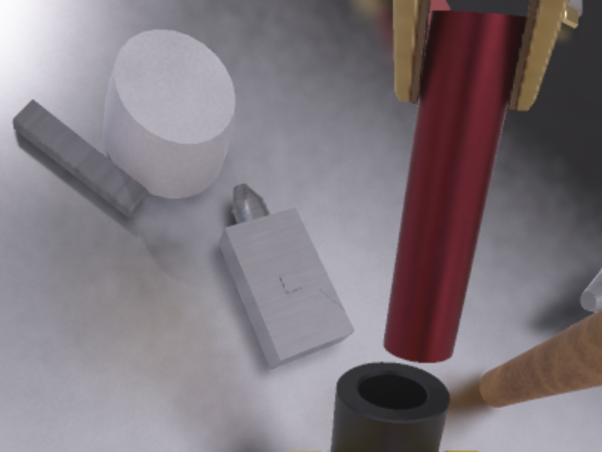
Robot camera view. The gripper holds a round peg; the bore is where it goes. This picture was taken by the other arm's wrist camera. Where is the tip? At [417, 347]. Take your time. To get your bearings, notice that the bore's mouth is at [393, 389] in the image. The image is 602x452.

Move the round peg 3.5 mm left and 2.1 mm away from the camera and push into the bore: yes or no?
No. Swing the round peg's tail end 3 degrees toward the camera, pivoting on its tip. Then make that move, and slide it straight in.
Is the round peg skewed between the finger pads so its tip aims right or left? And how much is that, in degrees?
Left, 1 degree
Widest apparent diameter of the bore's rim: 68 px
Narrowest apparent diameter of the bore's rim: 35 px
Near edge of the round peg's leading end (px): [415, 362]
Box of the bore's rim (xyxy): [359, 372, 427, 407]
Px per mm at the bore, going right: 4.9
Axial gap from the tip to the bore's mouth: 11.1 mm
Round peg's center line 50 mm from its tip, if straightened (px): [474, 25]
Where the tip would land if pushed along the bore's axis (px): [409, 396]
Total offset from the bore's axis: 4.1 mm
